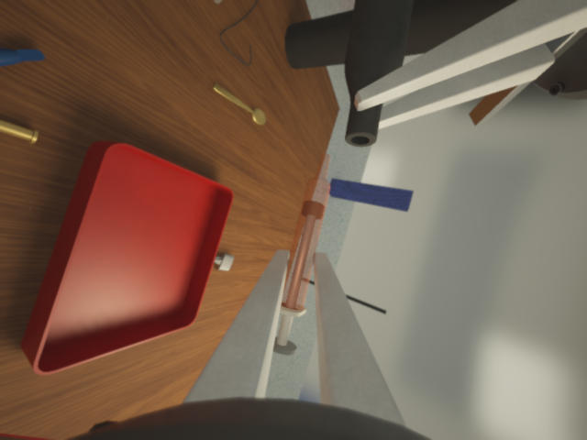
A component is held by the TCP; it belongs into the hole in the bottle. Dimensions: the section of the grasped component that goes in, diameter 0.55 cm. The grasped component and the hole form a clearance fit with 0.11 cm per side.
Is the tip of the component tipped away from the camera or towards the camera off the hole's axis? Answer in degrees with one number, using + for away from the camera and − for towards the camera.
9
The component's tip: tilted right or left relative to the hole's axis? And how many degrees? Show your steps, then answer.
Tip at [325, 155]
50 mm back along its center line: [303, 251]
If it were straight, that would be at [308, 253]
The difference has a component of 4.5 px left
At about 2.1 px/mm, that's 4.5 / 2.1 = 2.1 mm
Its back end leans asin(2.1 / 50) = 2° that way, so its tip points right
=> 2° right
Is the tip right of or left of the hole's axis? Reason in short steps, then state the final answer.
Tip at [325, 155], hole at [360, 140]
Gap along the axis ≈ 2.1 mm
Pushed straight in, it lands at [326, 151]
Its miss has a component of 31.0 px left
Scale that way ≈ 2.17 px/mm
Offset = 31.0 / 2.17 = 14.3 mm
=> Left
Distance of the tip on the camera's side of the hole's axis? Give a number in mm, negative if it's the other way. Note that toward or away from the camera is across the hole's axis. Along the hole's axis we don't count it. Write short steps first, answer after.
Tip at [325, 155], hole at [360, 140]
Gap along the axis ≈ 2.1 mm
Pushed straight in, it lands at [326, 151]
Its miss has a component of 14.4 px away from the camera
Scale that way ≈ 0.94 px/mm
Offset = 14.4 / 0.94 = 15.3 mm
=> -15.3
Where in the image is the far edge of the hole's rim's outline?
[358, 144]
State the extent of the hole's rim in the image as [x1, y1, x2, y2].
[350, 136, 369, 144]
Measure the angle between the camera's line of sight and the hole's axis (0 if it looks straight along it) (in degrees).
64
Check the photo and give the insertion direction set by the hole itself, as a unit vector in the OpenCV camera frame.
[0.18, -0.98, 0.06]
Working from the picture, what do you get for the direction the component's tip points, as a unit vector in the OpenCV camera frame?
[0.24, -0.95, 0.21]
